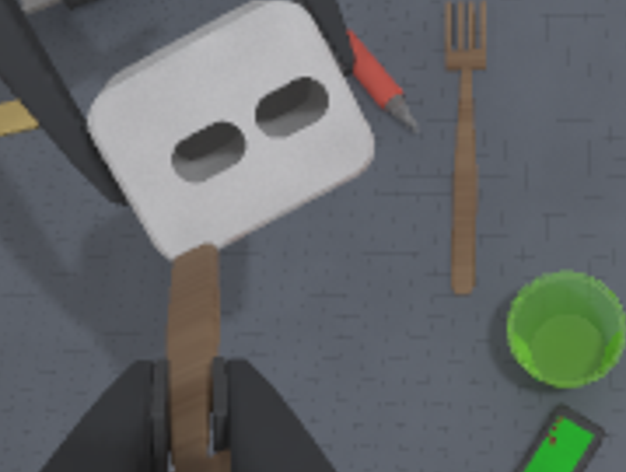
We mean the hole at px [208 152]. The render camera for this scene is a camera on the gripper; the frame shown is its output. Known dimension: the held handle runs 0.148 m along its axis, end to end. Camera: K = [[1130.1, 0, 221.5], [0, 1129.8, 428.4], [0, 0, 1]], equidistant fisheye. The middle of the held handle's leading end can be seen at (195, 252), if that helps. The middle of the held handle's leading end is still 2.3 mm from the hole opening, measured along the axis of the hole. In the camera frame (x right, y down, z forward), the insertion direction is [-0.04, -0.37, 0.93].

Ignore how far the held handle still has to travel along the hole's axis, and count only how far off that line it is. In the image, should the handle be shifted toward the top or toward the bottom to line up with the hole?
Toward the top
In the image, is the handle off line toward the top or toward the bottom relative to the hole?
Toward the bottom
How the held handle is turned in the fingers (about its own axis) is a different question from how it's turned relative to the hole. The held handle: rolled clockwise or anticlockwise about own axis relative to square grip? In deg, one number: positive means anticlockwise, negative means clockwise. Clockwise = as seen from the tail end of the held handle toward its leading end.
24
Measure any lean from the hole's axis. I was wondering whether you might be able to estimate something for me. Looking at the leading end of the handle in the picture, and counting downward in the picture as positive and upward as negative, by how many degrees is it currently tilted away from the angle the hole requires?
-2°
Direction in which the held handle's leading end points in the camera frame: [-0.02, -0.41, 0.91]
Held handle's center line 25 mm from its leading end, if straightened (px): (197, 280)
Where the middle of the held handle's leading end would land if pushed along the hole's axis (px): (195, 250)
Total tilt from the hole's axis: 2 deg
